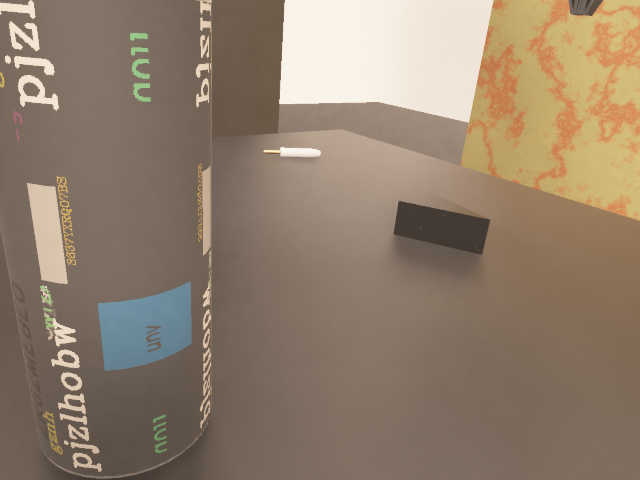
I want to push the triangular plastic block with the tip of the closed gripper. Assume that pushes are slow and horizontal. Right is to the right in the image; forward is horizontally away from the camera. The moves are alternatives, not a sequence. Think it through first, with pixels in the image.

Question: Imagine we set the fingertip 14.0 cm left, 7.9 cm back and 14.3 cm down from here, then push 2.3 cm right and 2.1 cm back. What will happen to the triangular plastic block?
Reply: Center of mass: (434, 220)
Path: (386, 211) to (423, 224)
Looking along the push, its line passes 0.6 cm right of the center of mass.
Pushing on the right turns it counterclockwise.
Answer: It slides, and turns counterclockwise by about 25° (seen from above).

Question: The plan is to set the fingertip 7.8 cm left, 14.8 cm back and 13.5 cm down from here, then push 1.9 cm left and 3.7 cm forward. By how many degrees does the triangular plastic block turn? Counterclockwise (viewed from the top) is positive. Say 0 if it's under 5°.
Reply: Center of mass: (434, 220)
Path: (507, 245) to (459, 220)
Looking along the push, its line passes 0.6 cm right of the center of mass.
Pushing on the right turns it counterclockwise.
Answer: 30

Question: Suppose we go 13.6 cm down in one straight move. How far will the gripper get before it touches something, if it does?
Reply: Path of the gripper's tip: (581, 15) to (535, 185)
Height above the table: 15.3 cm to 1.6 cm
Nothing is in the way.
Answer: All the way
